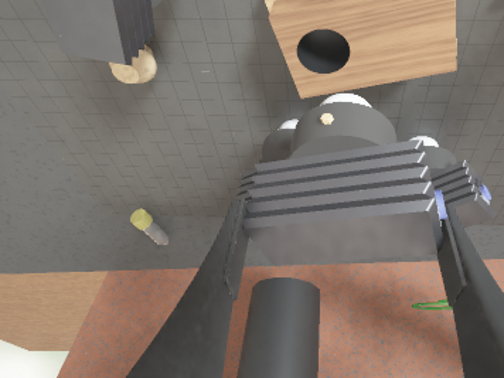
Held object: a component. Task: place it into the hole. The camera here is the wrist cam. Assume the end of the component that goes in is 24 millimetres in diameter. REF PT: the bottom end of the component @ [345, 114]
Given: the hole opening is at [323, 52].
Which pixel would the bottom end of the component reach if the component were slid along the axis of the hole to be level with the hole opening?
[344, 78]

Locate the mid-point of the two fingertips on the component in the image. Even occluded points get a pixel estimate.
[340, 212]

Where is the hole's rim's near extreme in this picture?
[322, 28]

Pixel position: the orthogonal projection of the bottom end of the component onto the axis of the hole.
[321, 87]

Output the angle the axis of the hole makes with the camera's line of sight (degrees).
34 deg

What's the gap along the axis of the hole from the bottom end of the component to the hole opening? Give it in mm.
25.0 mm

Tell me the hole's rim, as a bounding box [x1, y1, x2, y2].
[296, 29, 350, 73]

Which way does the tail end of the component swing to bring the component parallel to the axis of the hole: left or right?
Right

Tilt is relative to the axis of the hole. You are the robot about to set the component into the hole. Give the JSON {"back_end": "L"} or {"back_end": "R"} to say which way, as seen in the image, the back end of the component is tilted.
{"back_end": "L"}

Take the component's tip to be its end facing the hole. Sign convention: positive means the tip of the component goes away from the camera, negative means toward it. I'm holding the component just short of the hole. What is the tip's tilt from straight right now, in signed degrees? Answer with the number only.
2

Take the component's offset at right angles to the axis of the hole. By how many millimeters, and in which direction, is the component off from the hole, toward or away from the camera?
14.7 mm away from the camera
